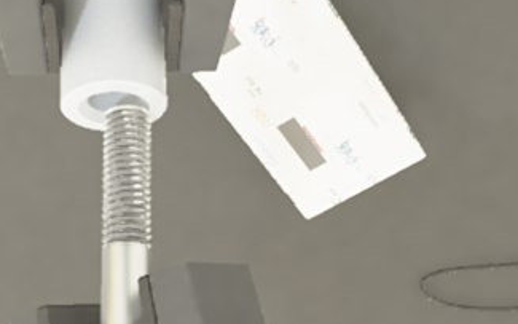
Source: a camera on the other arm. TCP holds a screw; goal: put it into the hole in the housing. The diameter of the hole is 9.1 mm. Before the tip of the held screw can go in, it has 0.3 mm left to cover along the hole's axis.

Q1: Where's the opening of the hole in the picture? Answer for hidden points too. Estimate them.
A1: (113, 108)
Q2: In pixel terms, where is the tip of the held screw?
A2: (127, 113)
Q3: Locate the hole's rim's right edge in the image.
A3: (140, 107)
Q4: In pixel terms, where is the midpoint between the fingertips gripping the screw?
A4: (125, 291)
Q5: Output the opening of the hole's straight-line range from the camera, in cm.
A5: 14.5 cm
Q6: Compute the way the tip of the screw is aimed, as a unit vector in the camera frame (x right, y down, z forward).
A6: [0.01, -0.91, 0.42]
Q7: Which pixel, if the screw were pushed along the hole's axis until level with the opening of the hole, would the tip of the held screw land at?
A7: (127, 111)
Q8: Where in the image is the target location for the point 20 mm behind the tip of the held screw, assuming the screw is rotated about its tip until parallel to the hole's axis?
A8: (129, 225)
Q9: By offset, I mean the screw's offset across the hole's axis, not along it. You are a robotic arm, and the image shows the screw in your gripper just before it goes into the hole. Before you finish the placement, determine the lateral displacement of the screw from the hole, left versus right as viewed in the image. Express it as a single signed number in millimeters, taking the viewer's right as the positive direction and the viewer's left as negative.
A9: +2.3 mm
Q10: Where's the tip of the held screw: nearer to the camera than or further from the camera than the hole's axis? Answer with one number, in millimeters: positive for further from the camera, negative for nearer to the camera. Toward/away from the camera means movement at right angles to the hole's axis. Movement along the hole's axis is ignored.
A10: 1.4
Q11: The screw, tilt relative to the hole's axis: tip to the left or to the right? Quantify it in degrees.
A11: 1° right
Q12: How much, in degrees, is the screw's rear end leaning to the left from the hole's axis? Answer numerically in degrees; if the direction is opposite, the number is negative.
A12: 1
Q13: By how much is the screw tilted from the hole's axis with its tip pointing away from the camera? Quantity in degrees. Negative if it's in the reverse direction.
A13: -3
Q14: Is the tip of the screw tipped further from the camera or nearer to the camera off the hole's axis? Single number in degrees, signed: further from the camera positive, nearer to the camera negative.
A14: -3
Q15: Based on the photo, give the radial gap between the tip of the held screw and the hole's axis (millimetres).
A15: 2.6
